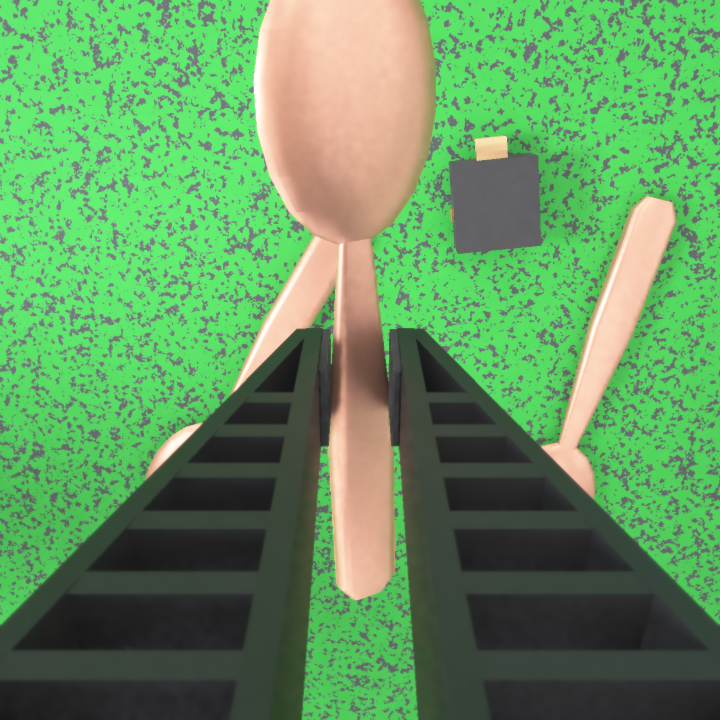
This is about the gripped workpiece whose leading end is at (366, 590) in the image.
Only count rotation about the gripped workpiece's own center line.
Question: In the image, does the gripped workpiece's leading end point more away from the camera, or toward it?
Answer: Away

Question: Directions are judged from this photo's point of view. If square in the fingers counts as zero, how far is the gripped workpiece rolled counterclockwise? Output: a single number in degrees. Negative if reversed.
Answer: 24

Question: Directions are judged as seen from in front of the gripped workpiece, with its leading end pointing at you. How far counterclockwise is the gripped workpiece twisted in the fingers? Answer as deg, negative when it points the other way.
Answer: -24
